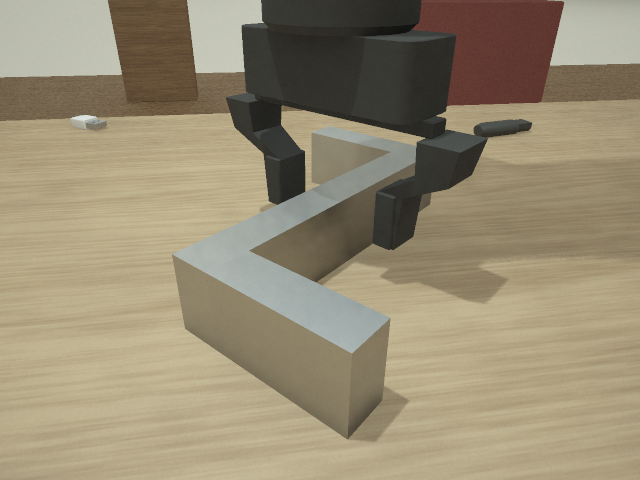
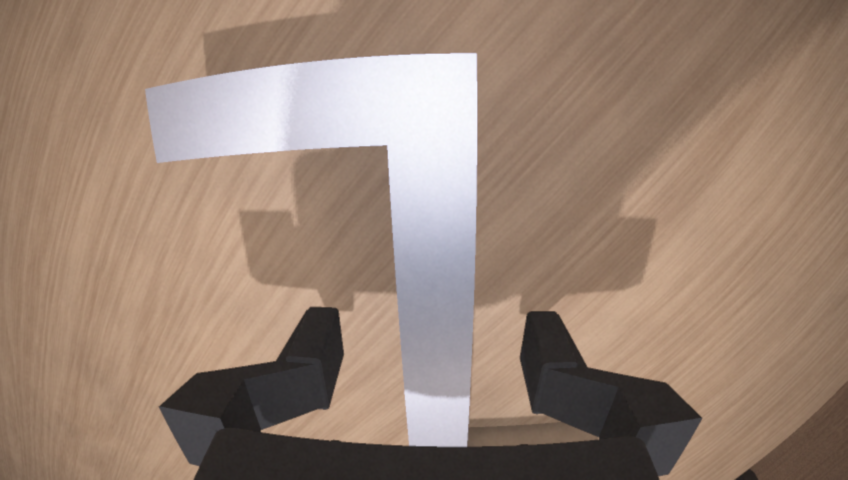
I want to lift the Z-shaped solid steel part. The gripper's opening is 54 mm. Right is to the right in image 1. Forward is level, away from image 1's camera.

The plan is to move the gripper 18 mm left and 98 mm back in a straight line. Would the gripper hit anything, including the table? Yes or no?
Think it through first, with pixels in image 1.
Path of the gripper's tip: (335, 216) to (282, 370)
Height above the table: 18 mm to 18 mm
After 40 mm, a finger hits the Z-shaped solid steel part at (284, 201).
Answer: Yes
